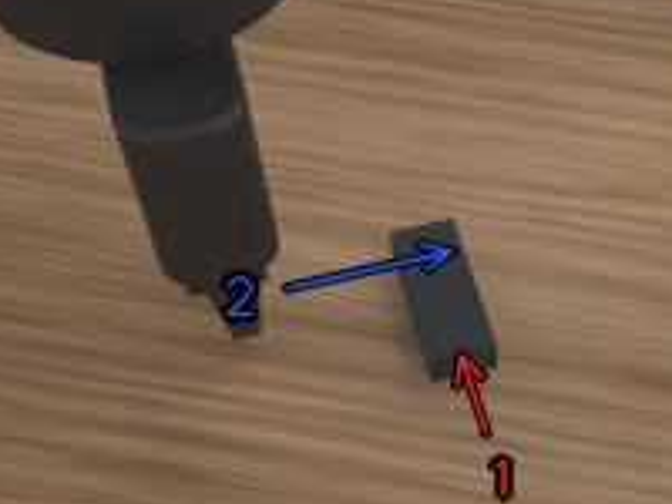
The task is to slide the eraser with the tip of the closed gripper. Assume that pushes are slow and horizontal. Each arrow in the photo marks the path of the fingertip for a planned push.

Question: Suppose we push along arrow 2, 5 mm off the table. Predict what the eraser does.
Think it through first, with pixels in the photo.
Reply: The push goes from (287, 288) to (450, 251).
In the photo, it goes mostly right.
The center of mass is at (442, 298).
The push's line passes above the center of mass.
Pushing right, above the center of mass, turns it clockwise.
Answer: It slides, and turns clockwise by about 40° (seen from above).
